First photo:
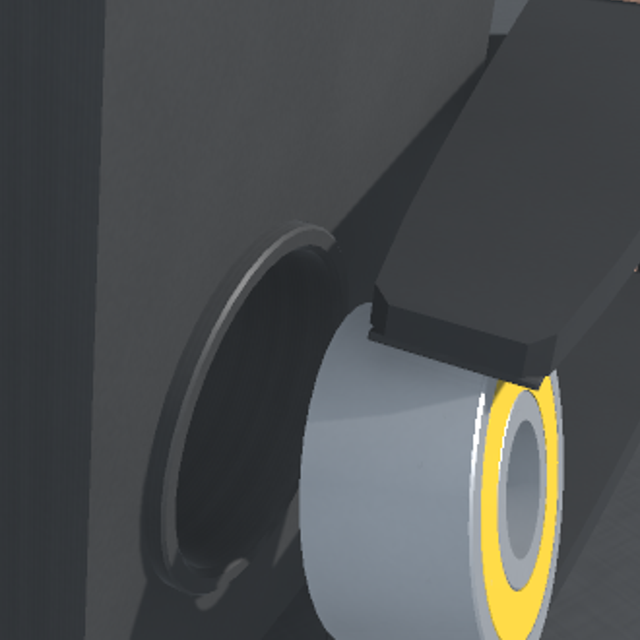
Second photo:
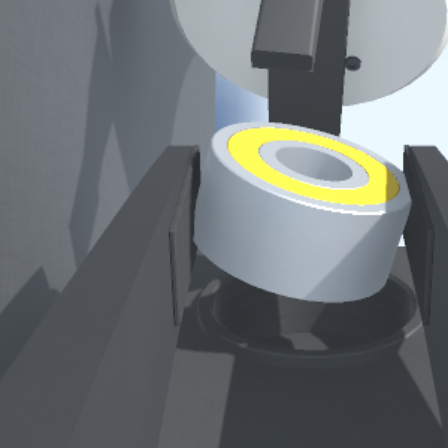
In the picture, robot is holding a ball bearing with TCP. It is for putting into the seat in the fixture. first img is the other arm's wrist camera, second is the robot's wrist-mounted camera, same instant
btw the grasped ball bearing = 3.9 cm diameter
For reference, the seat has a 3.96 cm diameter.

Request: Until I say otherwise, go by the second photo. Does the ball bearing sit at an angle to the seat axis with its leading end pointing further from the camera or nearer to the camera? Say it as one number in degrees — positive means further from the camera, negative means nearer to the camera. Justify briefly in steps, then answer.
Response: Leading end at (290, 246)
10 mm back along its center line: (303, 200)
If it were straight, that would be at (290, 197)
The difference has a component of 1.1 px nearer to the camera
At about 1.81 px/mm, that's 1.1 / 1.81 = 0.6 mm
Its back end leans asin(0.6 / 10) = 3° that way, so its leading end points further from the camera
Answer: 3
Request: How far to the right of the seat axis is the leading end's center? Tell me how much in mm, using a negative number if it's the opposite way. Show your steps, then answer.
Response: Leading end at (290, 246), seat at (313, 299)
Gap along the axis ≈ 12.4 mm
Pushed straight in, it lands at (290, 305)
Its miss has a component of 22.6 px to the left
Scale that way ≈ 5.07 px/mm
Offset = 22.6 / 5.07 = 4.5 mm
Answer: -4.5
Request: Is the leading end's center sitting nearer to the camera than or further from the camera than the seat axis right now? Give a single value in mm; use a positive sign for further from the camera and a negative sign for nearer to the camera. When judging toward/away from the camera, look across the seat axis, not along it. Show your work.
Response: The second photo: leading end at (290, 246), seat at (313, 299)
The first photo: leading end at (368, 468), seat at (267, 410)
Let g be the gap along the axis, d the offset away from the second photo's camera, and s the offset to the right in the second photo
s ≈ -4.5 mm
In the second photo it looks 9.9 mm out along the axis: 0.9 g + 0.44 d + 0.01 s = 9.9
In the first photo it looks 13.3 mm out along the axis: 0.94 g - 0.28 d - 0.21 s = 13.3
Solving: g = 12.4 mm, d = -2.7 mm
Answer: -2.7
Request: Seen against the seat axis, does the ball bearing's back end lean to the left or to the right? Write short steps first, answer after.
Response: Leading end at (290, 246)
10 mm back along its center line: (303, 200)
If it were straight, that would be at (290, 197)
The difference has a component of 13.4 px to the right
At about 5.31 px/mm, that's 13.4 / 5.31 = 2.5 mm
Its back end leans asin(2.5 / 10) = 14° that way, so its leading end points to the left
Answer: right
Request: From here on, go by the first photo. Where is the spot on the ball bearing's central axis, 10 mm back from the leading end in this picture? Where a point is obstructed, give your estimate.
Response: (453, 479)
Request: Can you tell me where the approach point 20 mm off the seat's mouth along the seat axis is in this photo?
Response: (427, 473)
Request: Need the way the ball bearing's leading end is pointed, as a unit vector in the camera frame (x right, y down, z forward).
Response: [-0.84, 0.01, 0.54]
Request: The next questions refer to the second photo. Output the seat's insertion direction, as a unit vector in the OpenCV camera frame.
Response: [0.00, 0.95, 0.30]
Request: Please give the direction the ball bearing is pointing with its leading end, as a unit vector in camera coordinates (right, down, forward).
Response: [-0.25, 0.90, 0.35]
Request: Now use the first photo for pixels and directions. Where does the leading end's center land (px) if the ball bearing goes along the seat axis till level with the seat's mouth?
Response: (274, 431)
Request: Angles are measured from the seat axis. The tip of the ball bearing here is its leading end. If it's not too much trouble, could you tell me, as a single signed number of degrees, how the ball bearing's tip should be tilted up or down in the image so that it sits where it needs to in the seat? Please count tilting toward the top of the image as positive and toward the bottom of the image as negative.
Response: +14°
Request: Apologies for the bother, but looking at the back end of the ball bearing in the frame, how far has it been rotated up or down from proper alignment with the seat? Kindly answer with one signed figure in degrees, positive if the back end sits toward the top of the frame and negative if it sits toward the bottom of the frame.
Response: +14°
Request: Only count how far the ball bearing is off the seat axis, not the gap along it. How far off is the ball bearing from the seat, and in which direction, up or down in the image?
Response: 1.9 mm down
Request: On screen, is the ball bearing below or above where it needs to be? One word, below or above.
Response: below
